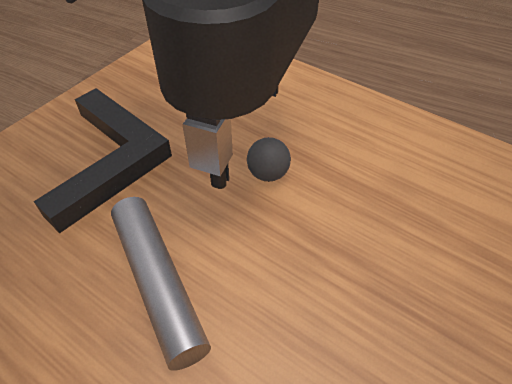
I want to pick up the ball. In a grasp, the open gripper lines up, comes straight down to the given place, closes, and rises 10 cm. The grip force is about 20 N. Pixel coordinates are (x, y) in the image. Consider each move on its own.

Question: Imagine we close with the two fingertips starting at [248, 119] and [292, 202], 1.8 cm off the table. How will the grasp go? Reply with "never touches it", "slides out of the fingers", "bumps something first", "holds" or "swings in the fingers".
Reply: holds

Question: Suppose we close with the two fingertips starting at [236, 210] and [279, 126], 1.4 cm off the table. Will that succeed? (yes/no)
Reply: yes

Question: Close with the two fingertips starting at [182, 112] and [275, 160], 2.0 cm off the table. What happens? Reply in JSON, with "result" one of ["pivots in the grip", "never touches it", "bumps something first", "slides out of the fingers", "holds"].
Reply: {"result": "bumps something first"}

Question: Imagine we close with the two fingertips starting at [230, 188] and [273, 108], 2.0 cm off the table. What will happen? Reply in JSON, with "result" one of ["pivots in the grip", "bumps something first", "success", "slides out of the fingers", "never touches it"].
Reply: {"result": "slides out of the fingers"}

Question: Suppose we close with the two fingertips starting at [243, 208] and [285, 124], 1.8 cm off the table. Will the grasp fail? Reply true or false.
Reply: false
